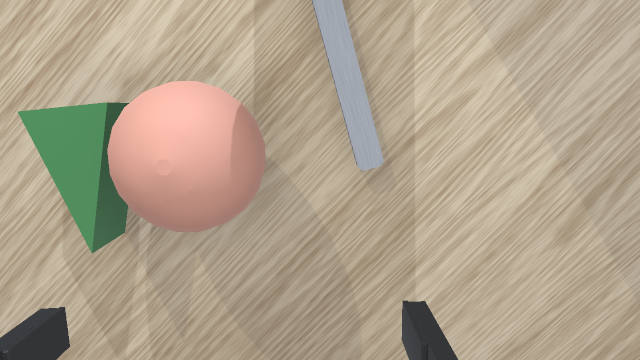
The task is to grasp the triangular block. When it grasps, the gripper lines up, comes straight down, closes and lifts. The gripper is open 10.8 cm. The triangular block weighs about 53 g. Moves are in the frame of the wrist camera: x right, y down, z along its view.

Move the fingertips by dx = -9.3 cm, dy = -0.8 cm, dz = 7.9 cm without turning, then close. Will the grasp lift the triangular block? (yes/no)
yes

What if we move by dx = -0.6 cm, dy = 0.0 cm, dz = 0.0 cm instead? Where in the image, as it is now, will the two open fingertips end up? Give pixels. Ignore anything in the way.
(50, 326) and (383, 320)

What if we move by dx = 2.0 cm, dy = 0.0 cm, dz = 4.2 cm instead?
(174, 291) and (427, 286)

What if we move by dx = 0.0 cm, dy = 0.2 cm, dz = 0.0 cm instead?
(68, 333) and (401, 327)

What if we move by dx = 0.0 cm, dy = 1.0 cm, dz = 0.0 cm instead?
(68, 358) and (401, 352)

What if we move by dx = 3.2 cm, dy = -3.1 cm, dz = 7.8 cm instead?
(223, 212) and (434, 209)
